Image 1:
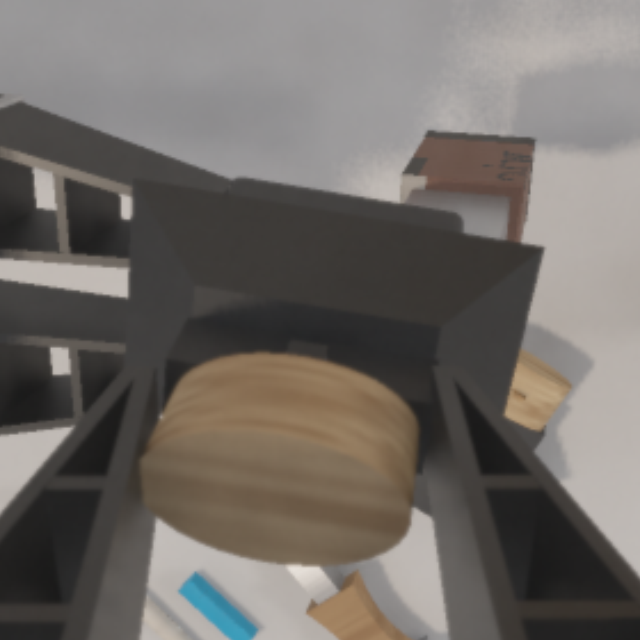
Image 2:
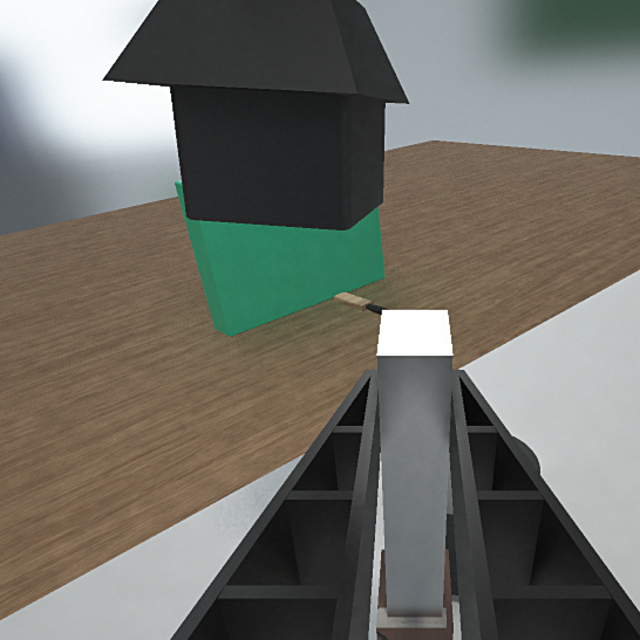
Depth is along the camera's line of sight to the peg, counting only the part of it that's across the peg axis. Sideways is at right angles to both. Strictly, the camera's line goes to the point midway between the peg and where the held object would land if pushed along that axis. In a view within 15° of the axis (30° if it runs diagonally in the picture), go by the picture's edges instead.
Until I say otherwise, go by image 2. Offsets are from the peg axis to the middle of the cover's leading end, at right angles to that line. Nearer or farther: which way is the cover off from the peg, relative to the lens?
Nearer

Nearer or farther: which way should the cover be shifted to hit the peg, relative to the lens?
Farther

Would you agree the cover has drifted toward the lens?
Yes

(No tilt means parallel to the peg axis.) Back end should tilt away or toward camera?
toward

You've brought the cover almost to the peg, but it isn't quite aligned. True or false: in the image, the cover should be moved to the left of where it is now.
False

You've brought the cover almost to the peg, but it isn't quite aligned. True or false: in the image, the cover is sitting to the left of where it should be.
True

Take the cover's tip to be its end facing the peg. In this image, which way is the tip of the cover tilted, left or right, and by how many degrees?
Left, 3 degrees
